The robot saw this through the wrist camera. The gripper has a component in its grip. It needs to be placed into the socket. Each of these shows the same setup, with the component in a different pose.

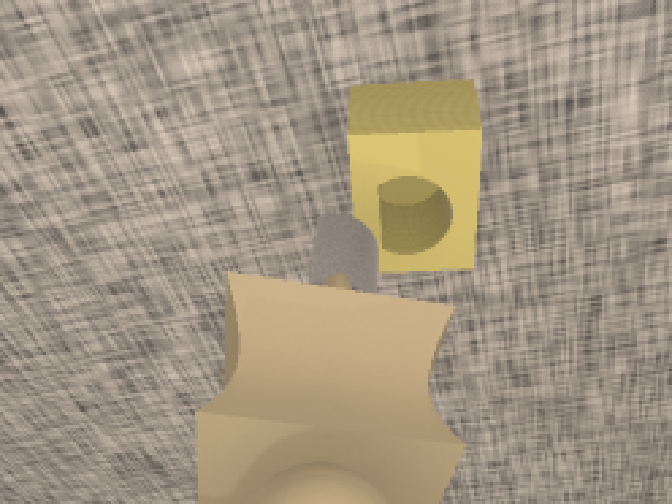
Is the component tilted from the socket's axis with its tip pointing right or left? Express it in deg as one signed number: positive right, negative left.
0.8
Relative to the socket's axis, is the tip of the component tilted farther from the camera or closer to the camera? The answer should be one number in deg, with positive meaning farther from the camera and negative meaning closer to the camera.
-1.0
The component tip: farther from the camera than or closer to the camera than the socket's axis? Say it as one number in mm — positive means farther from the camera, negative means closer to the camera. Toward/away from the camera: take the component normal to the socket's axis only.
5.3
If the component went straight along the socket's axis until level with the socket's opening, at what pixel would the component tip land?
(337, 235)

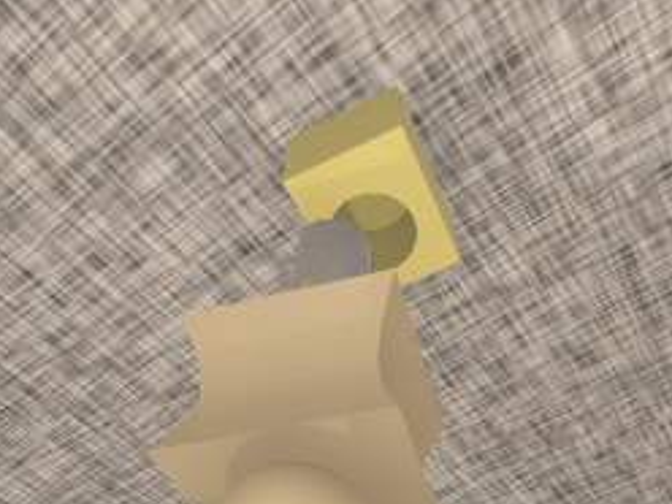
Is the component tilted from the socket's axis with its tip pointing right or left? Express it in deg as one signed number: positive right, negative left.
1.7
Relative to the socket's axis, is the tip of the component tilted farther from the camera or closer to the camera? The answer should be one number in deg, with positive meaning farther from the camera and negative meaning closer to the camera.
-5.4
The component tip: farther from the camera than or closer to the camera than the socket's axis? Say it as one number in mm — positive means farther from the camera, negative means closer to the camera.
3.8
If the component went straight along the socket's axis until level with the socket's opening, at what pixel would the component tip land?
(331, 250)

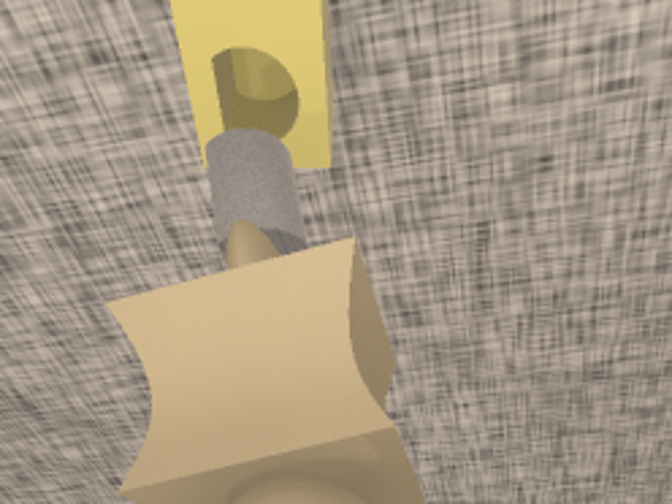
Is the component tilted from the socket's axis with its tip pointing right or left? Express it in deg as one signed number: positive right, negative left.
-15.7
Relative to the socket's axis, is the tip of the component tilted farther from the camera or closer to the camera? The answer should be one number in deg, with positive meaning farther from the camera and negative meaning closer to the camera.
-13.2
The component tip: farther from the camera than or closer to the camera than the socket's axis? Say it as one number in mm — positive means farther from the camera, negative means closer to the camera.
5.6
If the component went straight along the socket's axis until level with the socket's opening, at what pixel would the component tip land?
(252, 126)

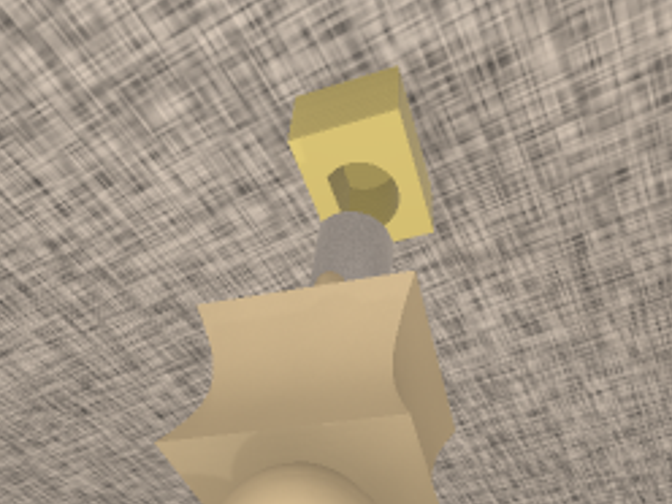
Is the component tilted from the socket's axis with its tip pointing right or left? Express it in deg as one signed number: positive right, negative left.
2.3
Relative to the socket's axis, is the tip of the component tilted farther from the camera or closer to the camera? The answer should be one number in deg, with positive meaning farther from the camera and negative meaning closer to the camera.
-1.2
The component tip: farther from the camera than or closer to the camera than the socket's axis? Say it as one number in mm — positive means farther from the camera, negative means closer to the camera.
-6.5
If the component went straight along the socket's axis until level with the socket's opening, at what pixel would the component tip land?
(356, 176)

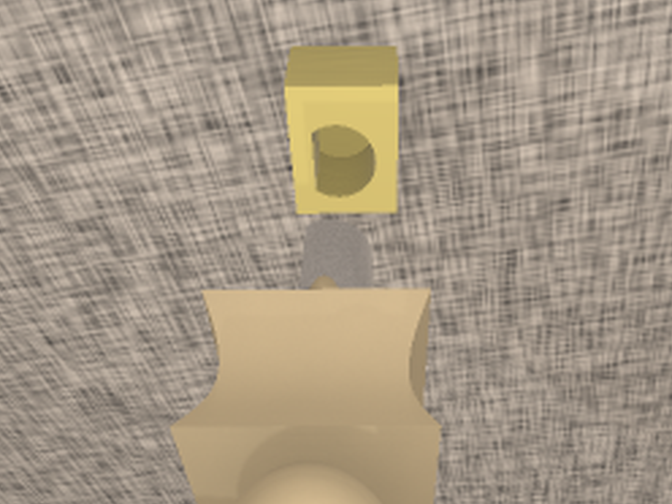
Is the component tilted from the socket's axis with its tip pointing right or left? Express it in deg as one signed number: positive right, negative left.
0.0
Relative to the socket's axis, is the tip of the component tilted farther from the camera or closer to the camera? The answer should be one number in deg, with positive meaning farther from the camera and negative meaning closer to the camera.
0.0
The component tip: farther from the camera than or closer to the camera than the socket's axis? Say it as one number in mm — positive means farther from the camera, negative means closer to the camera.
0.0
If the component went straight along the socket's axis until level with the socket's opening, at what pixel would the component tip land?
(337, 162)

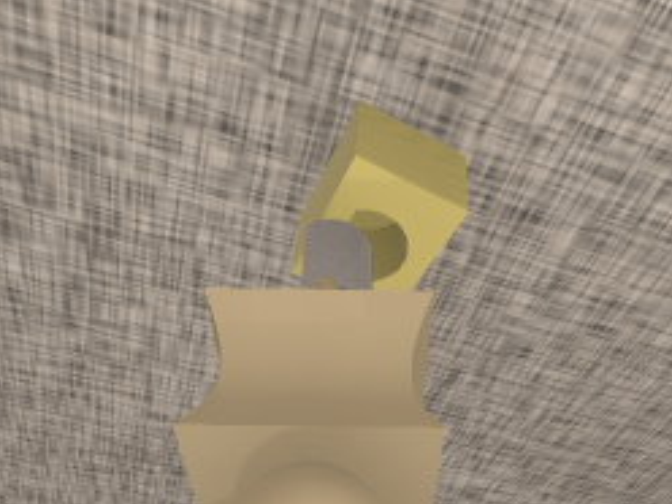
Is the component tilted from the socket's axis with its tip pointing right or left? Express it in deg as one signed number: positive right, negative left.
-1.8
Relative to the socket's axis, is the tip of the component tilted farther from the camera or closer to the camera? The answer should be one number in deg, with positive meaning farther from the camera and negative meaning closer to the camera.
2.1
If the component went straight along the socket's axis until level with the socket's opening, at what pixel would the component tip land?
(332, 246)

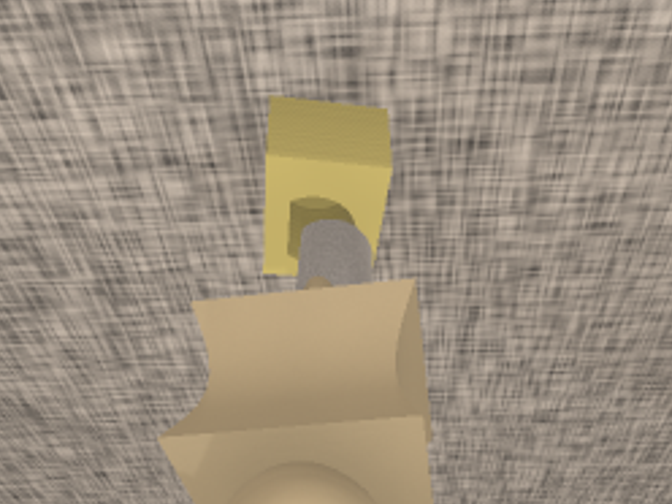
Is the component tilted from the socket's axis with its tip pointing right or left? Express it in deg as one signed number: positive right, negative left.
2.5
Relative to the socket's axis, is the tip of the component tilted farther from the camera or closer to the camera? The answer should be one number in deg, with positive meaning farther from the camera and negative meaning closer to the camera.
6.2
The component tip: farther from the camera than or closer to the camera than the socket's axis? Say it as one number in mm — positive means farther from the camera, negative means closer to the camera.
-4.0
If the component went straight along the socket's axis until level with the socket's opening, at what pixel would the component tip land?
(331, 219)

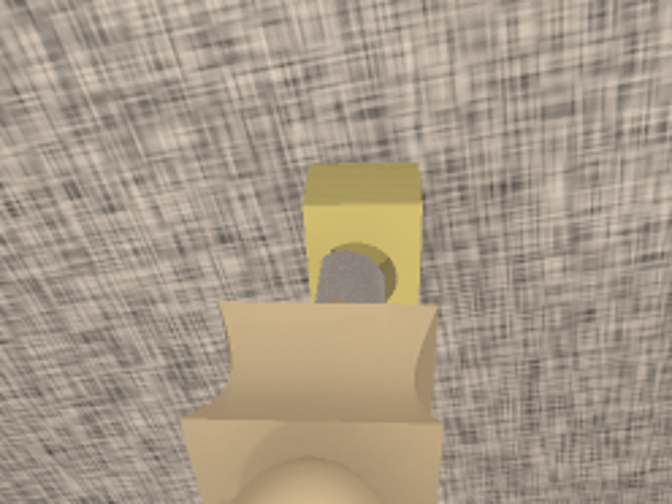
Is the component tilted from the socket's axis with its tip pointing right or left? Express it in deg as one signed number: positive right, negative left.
2.0
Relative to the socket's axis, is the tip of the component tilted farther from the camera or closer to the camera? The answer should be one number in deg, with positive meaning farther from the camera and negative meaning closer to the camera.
0.0
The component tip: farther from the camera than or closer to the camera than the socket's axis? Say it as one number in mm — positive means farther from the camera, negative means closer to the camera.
-4.1
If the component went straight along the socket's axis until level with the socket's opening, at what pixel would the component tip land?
(347, 264)
